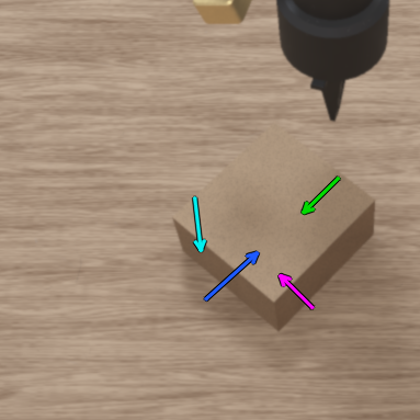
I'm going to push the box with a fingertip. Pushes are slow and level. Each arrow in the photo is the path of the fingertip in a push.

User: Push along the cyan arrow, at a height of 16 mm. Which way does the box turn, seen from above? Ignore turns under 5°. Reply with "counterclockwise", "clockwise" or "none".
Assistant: counterclockwise
